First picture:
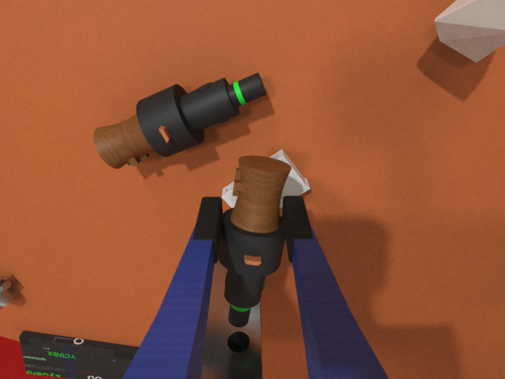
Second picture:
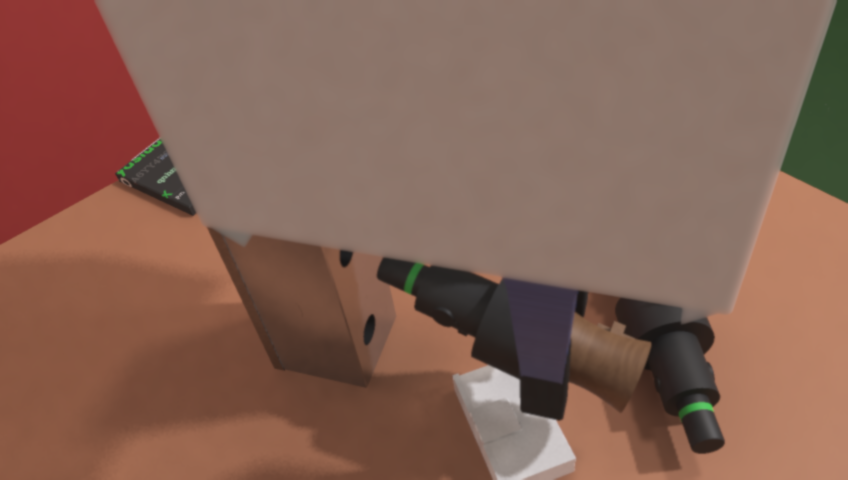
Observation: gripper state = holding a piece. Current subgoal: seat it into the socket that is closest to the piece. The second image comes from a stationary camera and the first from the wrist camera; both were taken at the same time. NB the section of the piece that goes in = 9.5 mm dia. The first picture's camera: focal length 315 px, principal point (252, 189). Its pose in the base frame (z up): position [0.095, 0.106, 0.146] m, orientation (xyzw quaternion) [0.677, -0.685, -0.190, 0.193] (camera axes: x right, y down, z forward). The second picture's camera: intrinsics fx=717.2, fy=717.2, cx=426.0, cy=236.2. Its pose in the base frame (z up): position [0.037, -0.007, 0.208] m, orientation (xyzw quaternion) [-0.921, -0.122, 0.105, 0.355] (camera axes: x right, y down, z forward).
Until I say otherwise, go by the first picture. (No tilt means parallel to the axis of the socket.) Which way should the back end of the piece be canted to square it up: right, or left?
It should be canted left.

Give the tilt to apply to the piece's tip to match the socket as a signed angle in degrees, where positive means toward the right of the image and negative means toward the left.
+10°

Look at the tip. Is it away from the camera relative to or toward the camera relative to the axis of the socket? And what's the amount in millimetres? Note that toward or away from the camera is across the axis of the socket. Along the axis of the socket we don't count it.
3.7 mm away

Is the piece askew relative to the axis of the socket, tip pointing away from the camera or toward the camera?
Toward

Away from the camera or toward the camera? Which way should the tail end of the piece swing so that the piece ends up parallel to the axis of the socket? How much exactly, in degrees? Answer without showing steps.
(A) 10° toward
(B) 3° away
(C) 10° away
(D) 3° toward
A
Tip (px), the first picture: (238, 319)
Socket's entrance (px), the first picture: (238, 341)
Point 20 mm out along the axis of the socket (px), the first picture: (237, 313)
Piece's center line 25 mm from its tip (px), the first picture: (245, 274)
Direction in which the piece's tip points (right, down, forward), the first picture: [-0.15, 0.92, 0.35]
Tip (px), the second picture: (384, 264)
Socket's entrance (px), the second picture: (347, 249)
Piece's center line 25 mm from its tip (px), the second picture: (463, 299)
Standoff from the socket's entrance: 10.9 mm
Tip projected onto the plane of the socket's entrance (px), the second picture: (349, 258)
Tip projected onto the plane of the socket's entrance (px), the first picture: (238, 334)
